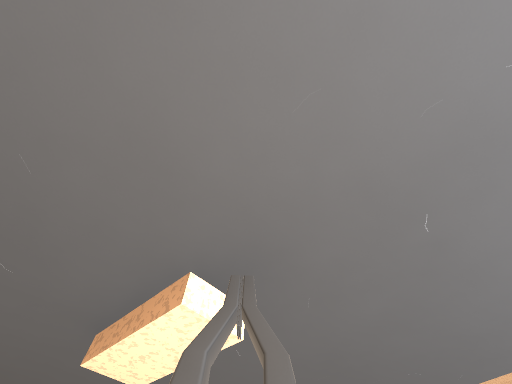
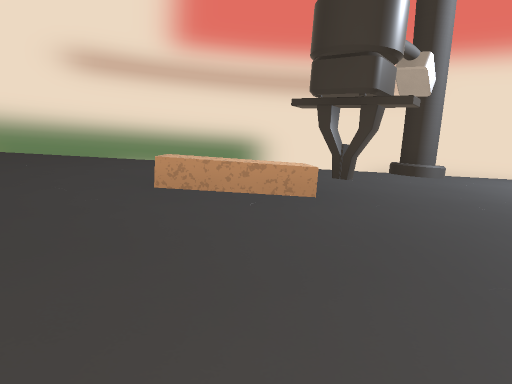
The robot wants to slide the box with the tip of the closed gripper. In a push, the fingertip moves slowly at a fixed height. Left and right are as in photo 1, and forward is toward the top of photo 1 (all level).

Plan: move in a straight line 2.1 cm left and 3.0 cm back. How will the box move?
It slides along with almost no turn.
